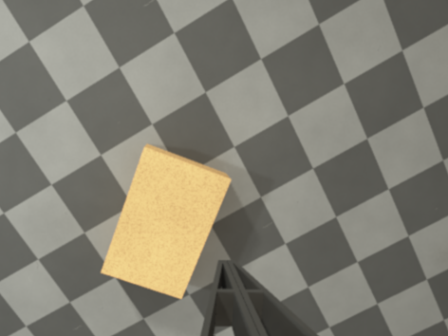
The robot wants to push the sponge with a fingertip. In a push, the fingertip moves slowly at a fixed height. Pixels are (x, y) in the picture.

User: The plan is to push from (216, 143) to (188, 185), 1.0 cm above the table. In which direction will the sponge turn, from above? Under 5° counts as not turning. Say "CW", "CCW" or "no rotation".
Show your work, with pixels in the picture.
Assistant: In the picture, it goes mostly down.
The center of mass is at (164, 221).
The push's line passes through the center of mass.
Pushing down, through the center of mass, slides it with almost no turn.
Answer: no rotation
